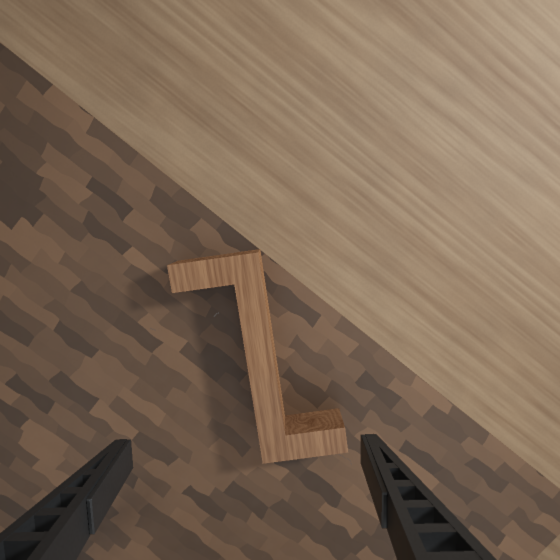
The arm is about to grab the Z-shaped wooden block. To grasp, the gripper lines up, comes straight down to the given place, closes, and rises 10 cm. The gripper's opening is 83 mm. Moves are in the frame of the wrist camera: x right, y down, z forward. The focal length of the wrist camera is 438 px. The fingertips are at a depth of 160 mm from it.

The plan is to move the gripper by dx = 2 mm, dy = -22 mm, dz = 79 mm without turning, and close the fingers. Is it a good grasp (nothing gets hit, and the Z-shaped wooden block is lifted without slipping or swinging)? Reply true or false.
true

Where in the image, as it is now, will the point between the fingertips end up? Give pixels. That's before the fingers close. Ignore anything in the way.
(260, 353)

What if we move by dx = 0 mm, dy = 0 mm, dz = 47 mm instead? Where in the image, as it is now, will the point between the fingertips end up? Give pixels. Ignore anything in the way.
(253, 412)

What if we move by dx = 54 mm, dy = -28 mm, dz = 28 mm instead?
(378, 359)

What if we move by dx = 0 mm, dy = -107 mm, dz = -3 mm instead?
(245, 154)

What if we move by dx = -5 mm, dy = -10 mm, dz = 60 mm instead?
(245, 384)

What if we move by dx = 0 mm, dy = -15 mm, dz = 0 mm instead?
(246, 411)

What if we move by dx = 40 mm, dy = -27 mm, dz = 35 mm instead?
(341, 358)

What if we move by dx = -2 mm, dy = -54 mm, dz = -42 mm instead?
(226, 311)

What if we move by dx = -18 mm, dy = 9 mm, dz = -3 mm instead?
(195, 479)
